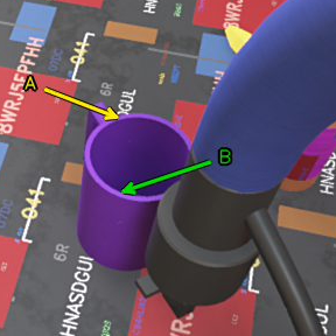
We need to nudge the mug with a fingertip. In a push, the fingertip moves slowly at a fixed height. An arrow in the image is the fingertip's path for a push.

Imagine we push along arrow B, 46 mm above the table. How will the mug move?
It slides along with almost no turn.
